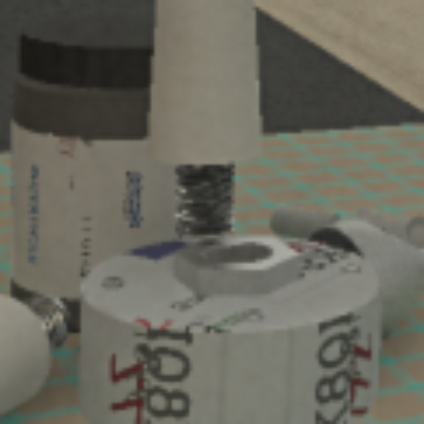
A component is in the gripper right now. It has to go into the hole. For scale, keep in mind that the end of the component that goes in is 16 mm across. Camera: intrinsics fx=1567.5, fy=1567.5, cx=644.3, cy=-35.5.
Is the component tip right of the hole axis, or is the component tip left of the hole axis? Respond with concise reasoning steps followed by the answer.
Leading end at (204, 232), hole at (237, 252)
Gap along the axis ≈ 1.5 mm
Pushed straight in, it lands at (204, 237)
Its miss has a component of 33.5 px left
Scale that way ≈ 3.85 px/mm
Offset = 33.5 / 3.85 = 8.7 mm
Answer: left
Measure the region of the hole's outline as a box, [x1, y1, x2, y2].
[204, 242, 270, 262]
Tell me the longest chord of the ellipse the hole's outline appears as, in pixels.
66
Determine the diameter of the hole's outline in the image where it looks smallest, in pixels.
20
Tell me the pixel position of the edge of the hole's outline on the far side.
(237, 242)
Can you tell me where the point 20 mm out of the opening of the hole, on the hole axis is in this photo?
(240, 179)
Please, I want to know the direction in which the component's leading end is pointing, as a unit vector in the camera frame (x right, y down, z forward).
[-0.04, 0.99, 0.12]
